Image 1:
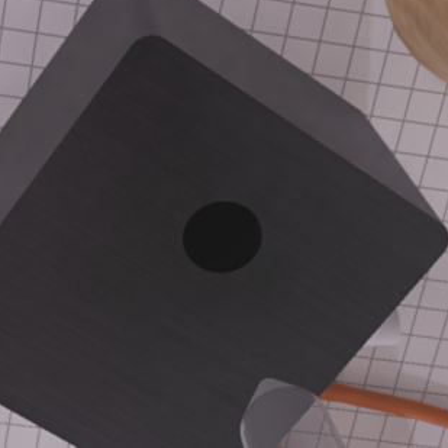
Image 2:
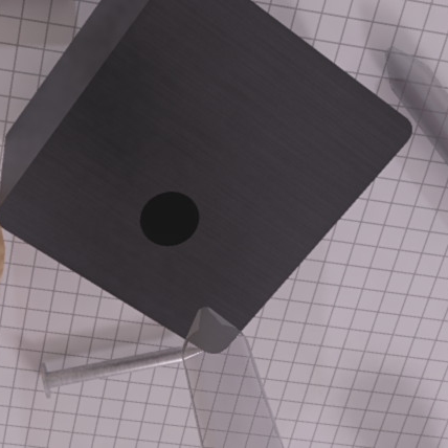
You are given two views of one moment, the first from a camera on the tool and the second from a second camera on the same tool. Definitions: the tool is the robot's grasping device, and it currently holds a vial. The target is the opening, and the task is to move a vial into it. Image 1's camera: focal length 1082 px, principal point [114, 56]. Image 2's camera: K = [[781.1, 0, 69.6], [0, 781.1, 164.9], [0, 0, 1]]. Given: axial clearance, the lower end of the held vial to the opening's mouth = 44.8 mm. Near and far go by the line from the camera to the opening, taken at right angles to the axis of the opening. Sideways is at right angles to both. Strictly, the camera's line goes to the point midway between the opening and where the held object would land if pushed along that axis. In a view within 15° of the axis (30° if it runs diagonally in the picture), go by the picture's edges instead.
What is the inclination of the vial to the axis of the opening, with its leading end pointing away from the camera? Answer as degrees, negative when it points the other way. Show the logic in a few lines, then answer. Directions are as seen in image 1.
If it were straight, the vial would be seen about 36° from end-on
It's seen about 30° from end-on
Its back end leans 36 - 30 = 6° toward the camera, so its leading end points away from the camera
=> +6
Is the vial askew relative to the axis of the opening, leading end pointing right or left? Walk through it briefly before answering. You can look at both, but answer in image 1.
Leading end at [268, 387]
10 mm back along its center line: [284, 424]
If it were straight, that would be at [281, 432]
The difference has a component of 4.3 px right
At about 7.48 px/mm, that's 4.3 / 7.48 = 0.6 mm
Its back end leans asin(0.6 / 10) = 3° that way, so its leading end points left
=> left
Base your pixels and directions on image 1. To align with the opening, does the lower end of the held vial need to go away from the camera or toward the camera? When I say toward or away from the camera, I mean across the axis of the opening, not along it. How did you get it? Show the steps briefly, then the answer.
Image 1: leading end at [268, 387], opening at [222, 237]
Image 2: leading end at [205, 313], opening at [169, 219]
Let g be the gap along the axis, d the offset away from image 1's camera, and s the offset to the right in image 1
s ≈ 0.4 mm
In image 1 it looks 22.1 mm out along the axis: 0.48 g + 0.88 d = 22.1
In image 2 it looks 19.0 mm out along the axis: 0.44 g - 0.89 d - 0.09 s = 19.0
Solving: g = 44.7 mm, d = 0.7 mm
=> toward
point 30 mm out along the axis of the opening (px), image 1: [248, 327]
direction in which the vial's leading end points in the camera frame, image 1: [-0.07, -0.19, 0.98]
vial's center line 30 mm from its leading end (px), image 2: [238, 434]
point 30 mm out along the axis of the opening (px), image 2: [193, 278]
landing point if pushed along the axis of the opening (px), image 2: [167, 217]
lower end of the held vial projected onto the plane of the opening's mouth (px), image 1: [225, 240]
